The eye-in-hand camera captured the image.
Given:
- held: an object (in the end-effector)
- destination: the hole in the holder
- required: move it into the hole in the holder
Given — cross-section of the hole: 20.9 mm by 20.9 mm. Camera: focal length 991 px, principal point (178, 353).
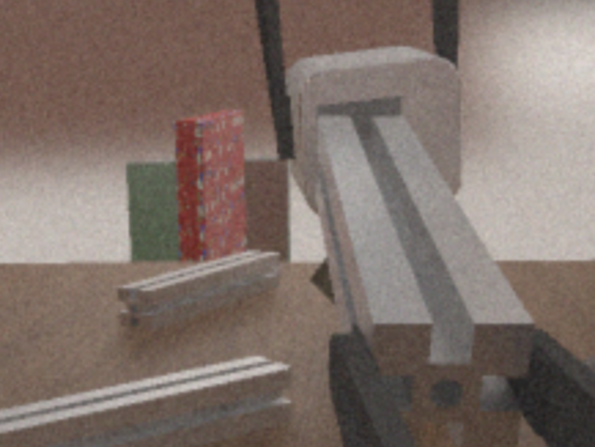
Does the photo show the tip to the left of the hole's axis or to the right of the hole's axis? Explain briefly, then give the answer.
Tip at (358, 157), hole at (360, 143)
Gap along the axis ≈ 8.8 mm
Pushed straight in, it lands at (352, 151)
Its miss has a component of 7.8 px to the left
Scale that way ≈ 4.0 px/mm
Offset = 7.8 / 4.0 = 2.0 mm
Final answer: left
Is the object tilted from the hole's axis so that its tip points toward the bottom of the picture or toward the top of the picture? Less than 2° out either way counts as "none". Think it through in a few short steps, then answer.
Tip at (358, 157)
50 mm back along its center line: (382, 222)
If it were straight, that would be at (402, 204)
The difference has a component of 18.3 px toward the bottom of the picture
At about 5.04 px/mm, that's 18.3 / 5.04 = 3.6 mm
Its rear end leans asin(3.6 / 50) = 4° that way, so its tip points toward the top of the picture
Final answer: up
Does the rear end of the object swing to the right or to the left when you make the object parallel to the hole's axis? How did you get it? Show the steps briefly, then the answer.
Tip at (358, 157)
50 mm back along its center line: (382, 222)
If it were straight, that would be at (402, 204)
The difference has a component of 18.0 px to the left
At about 5.11 px/mm, that's 18.0 / 5.11 = 3.5 mm
Its rear end leans asin(3.5 / 50) = 4° that way, so its tip points to the right
Final answer: right
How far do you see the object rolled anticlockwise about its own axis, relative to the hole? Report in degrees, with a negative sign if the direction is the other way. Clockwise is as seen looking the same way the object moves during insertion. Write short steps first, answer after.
Across its tip, its midline runs from (316, 158) to (400, 157)
Matched to the hole, that would run from (317, 162) to (400, 153)
So it's rolled about 6° clockwise
Final answer: -6
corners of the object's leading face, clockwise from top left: (318, 116), (403, 115), (397, 197), (315, 198)
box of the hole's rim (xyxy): [316, 95, 404, 189]
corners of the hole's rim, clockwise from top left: (316, 106), (401, 95), (404, 179), (322, 189)
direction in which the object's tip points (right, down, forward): [0.07, -0.43, 0.90]
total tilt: 6°
